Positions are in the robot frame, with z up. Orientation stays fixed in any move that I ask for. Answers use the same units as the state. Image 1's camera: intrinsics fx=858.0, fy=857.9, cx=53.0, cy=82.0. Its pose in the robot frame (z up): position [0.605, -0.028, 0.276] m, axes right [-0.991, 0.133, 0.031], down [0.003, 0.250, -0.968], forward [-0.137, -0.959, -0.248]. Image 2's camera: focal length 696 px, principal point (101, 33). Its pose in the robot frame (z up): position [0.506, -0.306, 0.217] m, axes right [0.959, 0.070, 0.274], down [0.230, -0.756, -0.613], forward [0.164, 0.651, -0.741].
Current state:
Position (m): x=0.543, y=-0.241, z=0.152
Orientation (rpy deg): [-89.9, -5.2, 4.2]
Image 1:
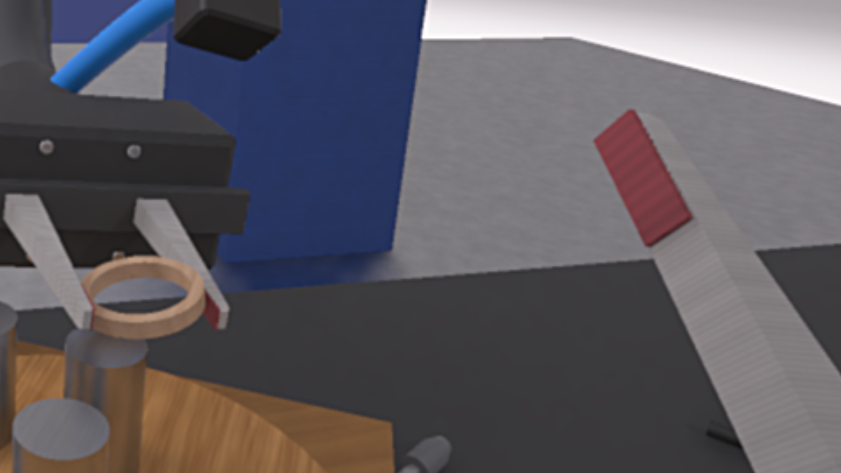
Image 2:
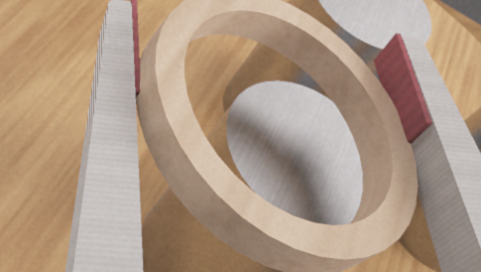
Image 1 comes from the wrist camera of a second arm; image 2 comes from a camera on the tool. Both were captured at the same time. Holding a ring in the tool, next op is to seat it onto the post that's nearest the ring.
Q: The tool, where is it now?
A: x=0.543, y=-0.241, z=0.152
